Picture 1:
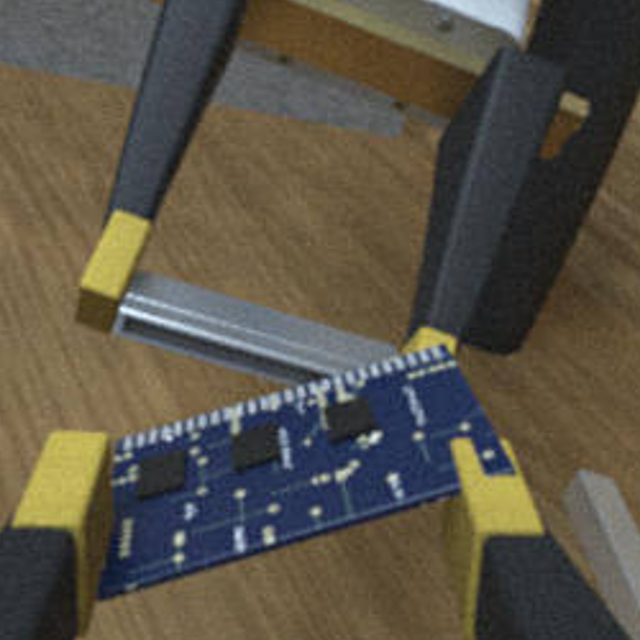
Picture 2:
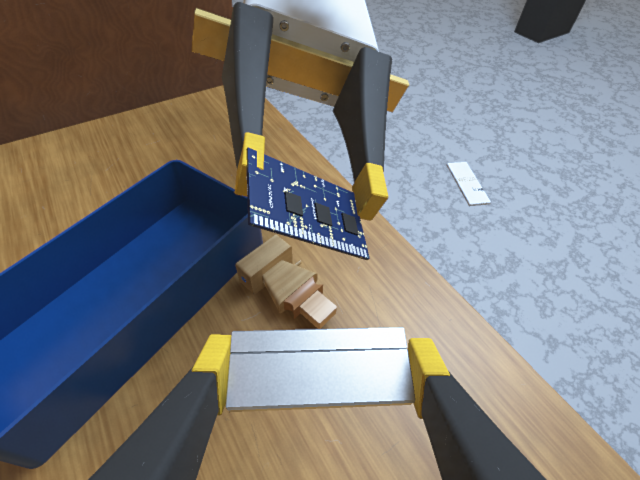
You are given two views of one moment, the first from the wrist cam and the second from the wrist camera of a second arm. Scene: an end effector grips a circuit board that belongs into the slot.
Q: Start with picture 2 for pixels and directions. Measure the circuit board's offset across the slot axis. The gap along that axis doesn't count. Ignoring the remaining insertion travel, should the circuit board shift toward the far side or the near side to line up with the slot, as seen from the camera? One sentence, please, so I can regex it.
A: It should shift toward the far side.
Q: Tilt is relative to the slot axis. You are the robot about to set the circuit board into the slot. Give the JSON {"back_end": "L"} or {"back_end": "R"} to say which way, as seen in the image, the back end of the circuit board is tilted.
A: {"back_end": "L"}
